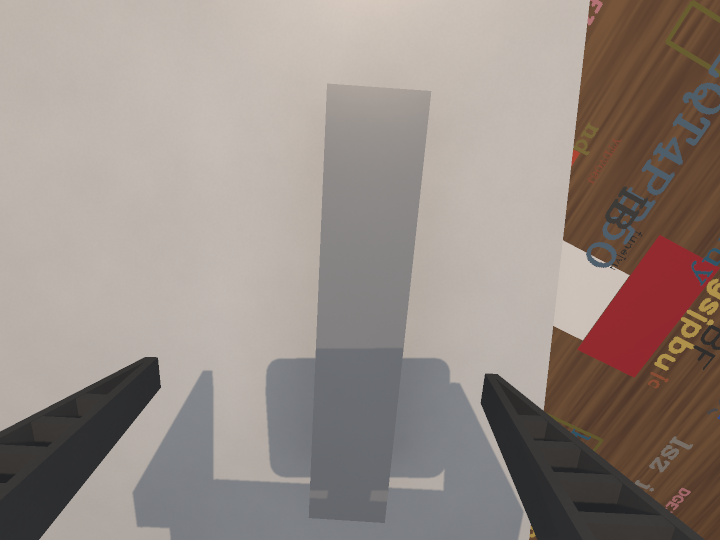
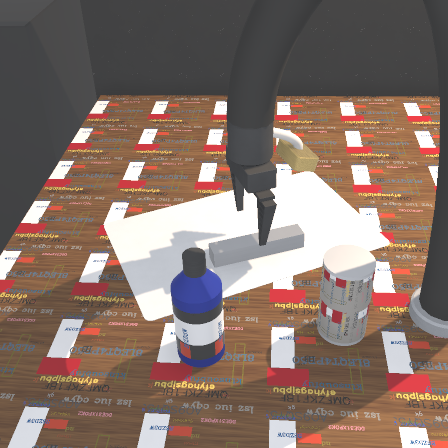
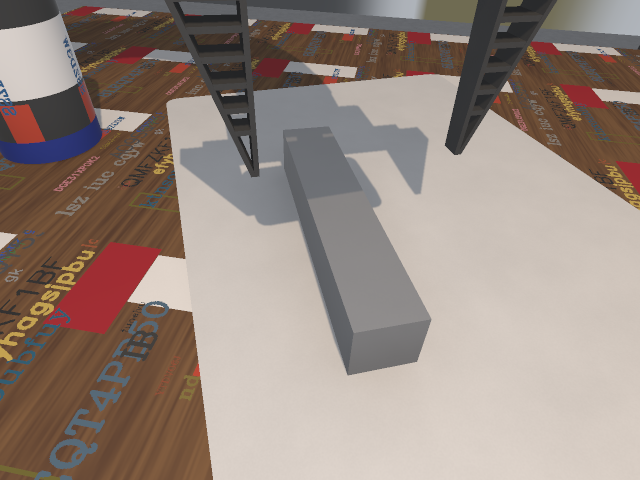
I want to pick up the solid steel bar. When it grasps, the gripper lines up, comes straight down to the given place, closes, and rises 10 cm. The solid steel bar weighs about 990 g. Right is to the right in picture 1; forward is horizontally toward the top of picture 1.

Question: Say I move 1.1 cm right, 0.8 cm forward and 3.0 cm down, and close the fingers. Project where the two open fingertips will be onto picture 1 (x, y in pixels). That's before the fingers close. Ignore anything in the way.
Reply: (227, 310) and (493, 323)

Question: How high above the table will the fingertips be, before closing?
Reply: 1.5 cm

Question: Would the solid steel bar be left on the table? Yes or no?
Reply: No

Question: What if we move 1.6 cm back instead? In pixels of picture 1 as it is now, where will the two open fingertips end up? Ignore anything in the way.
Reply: (166, 420) and (478, 435)

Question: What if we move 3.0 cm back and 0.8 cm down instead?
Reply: (183, 441) and (468, 455)
